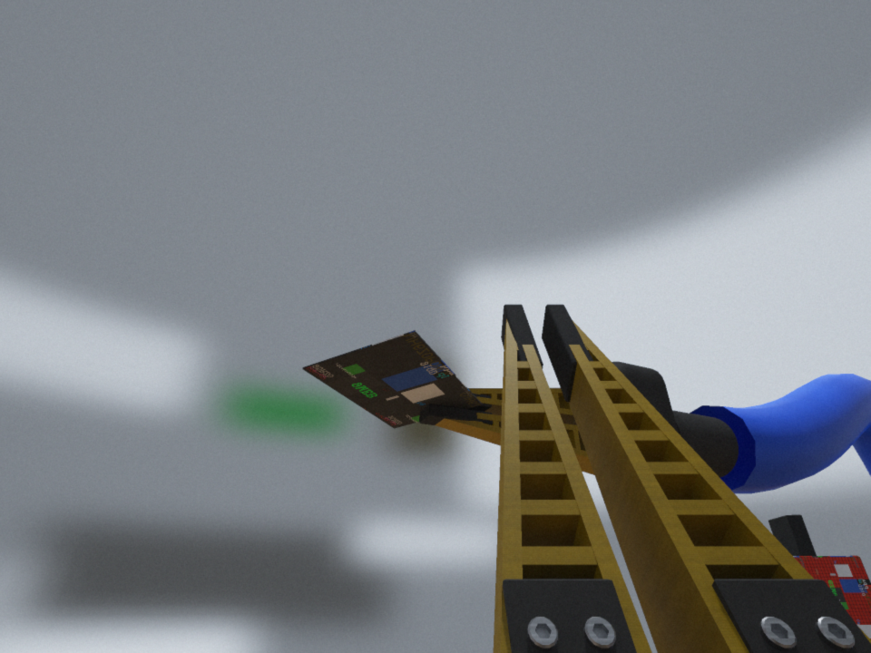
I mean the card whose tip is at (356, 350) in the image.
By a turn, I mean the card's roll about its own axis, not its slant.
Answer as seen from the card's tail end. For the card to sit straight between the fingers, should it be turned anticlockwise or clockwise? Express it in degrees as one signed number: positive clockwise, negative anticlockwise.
-7
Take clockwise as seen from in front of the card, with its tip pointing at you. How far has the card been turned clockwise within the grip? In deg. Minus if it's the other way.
-7
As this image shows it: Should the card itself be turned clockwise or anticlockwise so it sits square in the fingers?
Clockwise
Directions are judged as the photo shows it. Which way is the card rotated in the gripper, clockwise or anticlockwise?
Anticlockwise
